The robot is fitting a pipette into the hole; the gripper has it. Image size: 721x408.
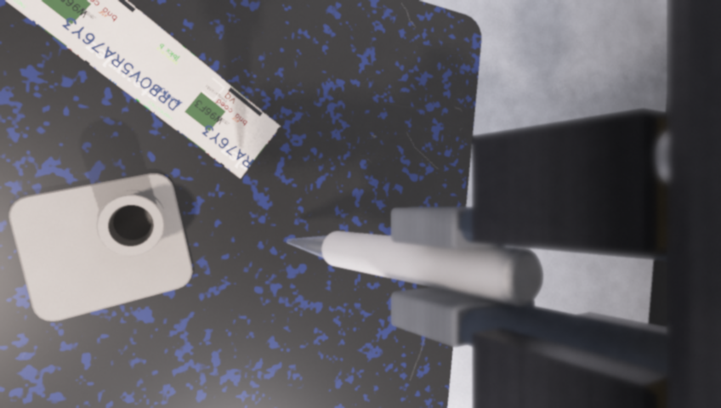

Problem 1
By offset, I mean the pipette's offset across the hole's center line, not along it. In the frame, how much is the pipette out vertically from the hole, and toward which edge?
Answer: 5.7 mm, toward the bottom edge
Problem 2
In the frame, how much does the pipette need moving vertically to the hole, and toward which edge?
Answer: 5.7 mm, toward the top edge
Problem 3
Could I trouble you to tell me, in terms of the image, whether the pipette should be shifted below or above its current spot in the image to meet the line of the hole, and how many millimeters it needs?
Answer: Above, 5.7 mm
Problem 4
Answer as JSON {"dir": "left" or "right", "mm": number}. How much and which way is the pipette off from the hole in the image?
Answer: {"dir": "right", "mm": 49.1}
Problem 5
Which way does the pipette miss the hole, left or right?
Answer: right
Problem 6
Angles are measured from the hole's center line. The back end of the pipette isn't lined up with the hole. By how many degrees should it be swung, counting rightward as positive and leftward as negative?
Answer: -8°
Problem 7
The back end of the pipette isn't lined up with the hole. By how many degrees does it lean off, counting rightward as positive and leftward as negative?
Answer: +8°
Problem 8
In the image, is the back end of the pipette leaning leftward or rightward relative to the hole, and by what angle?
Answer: Rightward, 8°
